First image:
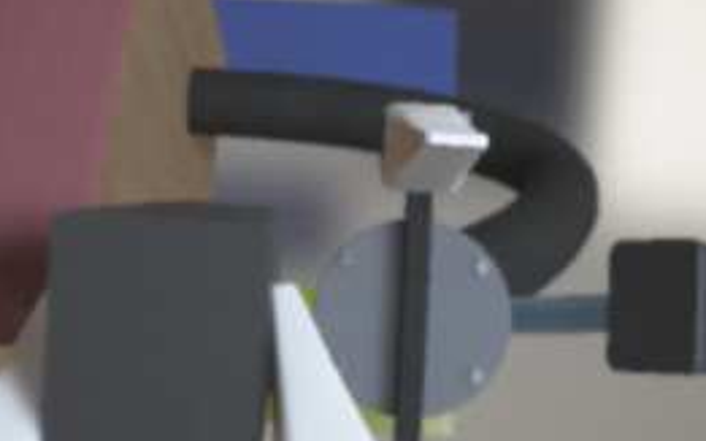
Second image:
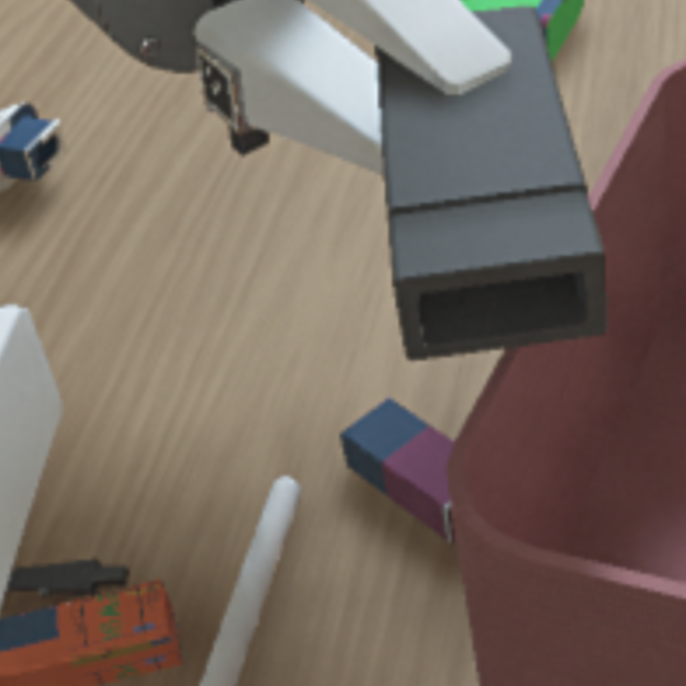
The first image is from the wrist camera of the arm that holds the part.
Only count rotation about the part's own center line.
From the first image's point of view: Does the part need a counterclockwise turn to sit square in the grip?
Yes

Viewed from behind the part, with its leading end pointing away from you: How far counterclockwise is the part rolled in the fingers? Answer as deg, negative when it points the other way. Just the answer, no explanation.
-6

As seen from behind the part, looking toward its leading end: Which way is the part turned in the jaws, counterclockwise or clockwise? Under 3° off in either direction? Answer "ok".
Clockwise
